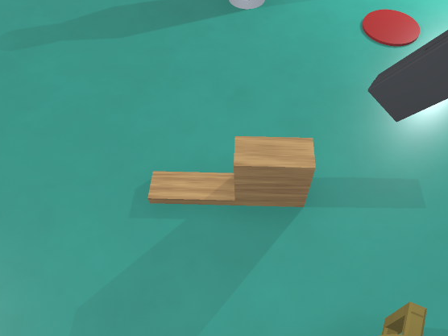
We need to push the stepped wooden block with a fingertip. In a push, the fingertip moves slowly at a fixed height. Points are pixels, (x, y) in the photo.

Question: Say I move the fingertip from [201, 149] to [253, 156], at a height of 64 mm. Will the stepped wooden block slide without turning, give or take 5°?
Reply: Yes.
